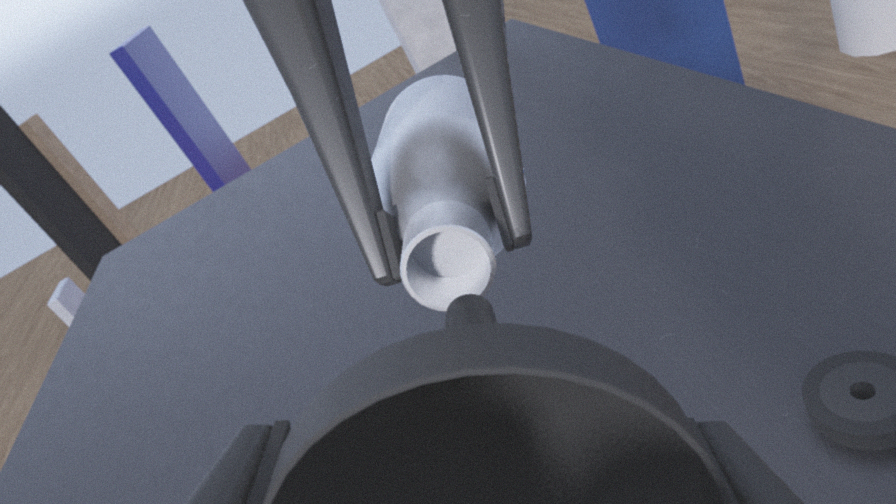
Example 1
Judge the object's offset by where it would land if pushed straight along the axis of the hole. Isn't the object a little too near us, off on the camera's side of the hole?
No
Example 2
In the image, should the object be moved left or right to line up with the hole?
Left
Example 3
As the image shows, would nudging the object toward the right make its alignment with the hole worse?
Yes
